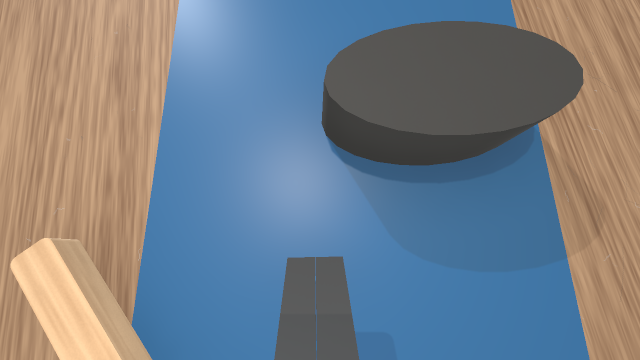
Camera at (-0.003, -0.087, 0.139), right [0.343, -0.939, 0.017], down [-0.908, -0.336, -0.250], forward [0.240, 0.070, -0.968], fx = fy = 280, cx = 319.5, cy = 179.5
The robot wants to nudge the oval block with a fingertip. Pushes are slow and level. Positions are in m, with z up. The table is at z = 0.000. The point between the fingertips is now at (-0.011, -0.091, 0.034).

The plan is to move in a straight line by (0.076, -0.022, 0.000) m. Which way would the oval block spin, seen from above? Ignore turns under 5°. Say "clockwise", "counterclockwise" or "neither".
neither
